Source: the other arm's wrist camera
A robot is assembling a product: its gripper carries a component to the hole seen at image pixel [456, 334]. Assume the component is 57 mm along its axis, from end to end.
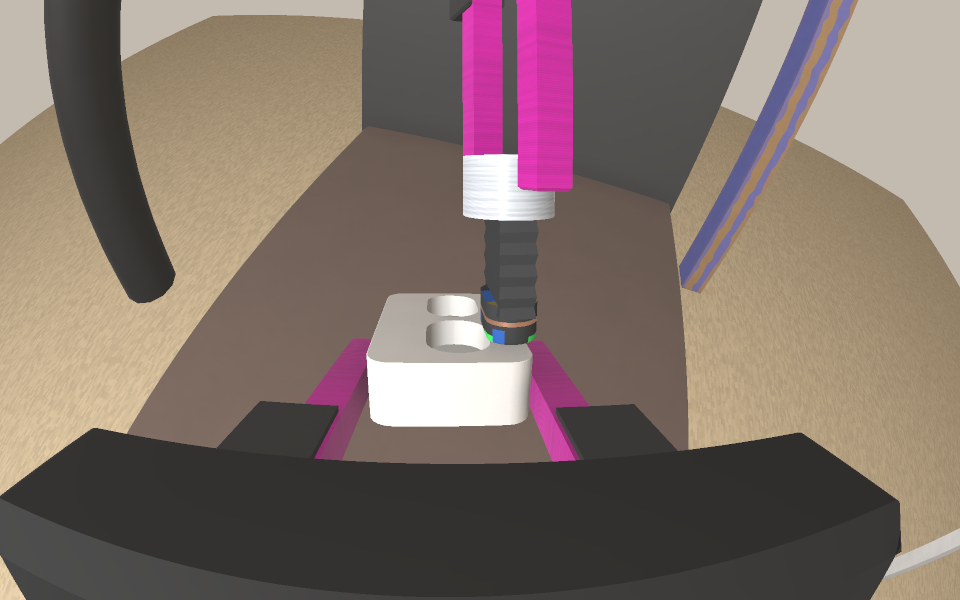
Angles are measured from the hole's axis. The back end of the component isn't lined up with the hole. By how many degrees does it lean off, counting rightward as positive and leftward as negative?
-2°

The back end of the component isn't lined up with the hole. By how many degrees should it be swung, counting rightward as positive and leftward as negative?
+2°

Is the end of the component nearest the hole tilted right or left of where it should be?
right

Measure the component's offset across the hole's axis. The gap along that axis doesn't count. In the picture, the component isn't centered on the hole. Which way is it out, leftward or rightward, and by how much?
Rightward, 17 mm

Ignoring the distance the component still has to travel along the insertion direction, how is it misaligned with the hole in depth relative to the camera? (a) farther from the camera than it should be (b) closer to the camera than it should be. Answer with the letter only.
a

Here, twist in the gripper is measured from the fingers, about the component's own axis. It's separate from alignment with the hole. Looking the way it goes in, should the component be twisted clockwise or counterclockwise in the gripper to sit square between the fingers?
It should be twisted counterclockwise in the gripper.

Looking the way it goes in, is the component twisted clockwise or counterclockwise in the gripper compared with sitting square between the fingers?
It's twisted clockwise in the gripper.

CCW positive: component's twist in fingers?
-15°

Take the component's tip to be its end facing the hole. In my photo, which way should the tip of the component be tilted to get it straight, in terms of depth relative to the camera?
Toward the camera

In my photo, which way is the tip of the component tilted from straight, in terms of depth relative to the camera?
Away from the camera

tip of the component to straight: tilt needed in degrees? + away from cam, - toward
-2°
